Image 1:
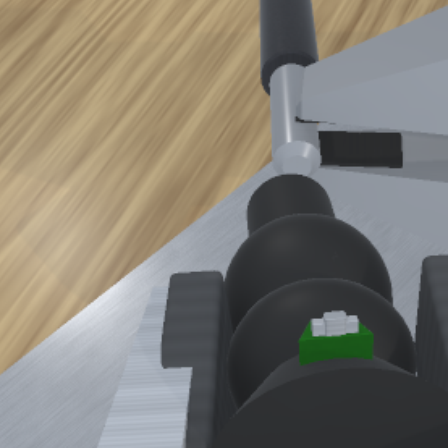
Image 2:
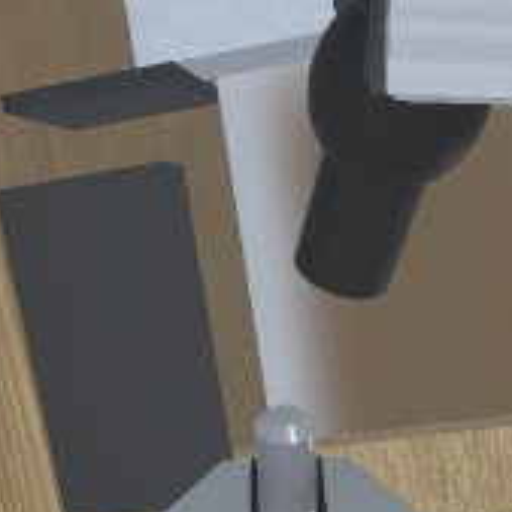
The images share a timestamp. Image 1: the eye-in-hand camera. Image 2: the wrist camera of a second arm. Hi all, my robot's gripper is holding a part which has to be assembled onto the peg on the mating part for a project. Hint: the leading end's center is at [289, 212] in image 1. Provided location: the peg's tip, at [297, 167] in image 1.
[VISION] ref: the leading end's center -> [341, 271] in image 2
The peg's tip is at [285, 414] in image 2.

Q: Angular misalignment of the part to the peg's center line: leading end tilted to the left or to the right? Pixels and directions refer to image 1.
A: Left
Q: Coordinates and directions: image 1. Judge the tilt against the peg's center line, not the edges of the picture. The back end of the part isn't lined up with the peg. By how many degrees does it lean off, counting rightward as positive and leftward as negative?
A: +4°
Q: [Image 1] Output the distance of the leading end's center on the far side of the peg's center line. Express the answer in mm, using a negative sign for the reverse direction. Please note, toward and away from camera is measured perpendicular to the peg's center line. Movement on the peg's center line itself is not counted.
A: -8.7
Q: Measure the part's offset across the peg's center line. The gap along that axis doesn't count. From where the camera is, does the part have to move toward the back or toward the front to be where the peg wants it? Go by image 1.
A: back
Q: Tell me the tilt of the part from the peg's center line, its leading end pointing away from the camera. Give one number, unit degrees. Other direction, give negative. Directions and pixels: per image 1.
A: +15
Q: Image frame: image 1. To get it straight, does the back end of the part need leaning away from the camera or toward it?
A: Away from the camera
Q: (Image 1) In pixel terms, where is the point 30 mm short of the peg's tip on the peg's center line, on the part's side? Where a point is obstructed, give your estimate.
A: [304, 277]
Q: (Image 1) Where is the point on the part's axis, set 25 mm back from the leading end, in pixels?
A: [306, 294]
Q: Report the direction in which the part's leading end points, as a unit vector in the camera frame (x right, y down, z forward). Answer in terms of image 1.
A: [-0.07, -0.57, 0.82]
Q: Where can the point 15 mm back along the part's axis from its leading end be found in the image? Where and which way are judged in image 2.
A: [372, 173]
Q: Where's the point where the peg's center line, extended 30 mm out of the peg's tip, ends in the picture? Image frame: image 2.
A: [280, 234]
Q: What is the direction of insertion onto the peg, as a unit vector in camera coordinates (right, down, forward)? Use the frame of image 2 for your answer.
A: [0.03, 0.76, 0.65]
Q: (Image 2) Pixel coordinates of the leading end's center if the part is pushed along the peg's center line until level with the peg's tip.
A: [338, 404]
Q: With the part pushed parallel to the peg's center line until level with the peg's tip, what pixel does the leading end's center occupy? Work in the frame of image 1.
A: [284, 131]
